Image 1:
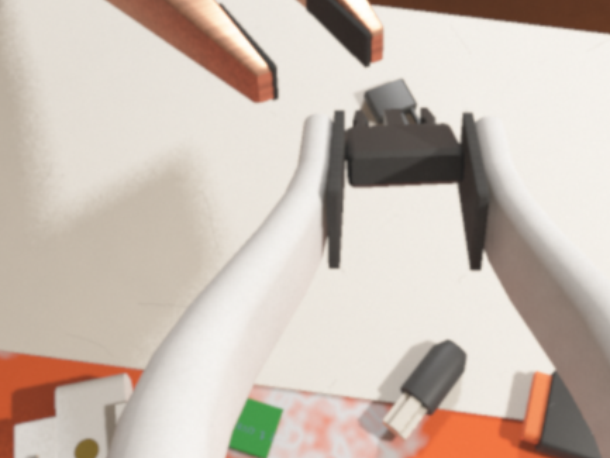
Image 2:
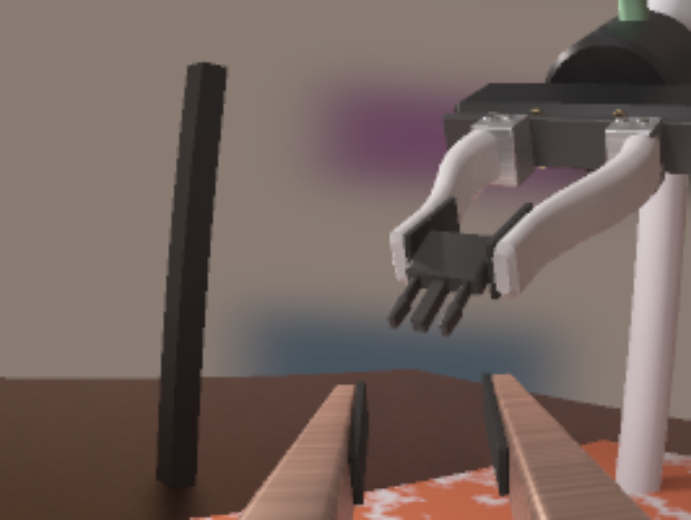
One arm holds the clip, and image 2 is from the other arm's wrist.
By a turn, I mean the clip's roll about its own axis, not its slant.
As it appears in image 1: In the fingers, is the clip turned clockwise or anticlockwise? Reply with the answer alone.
Anticlockwise
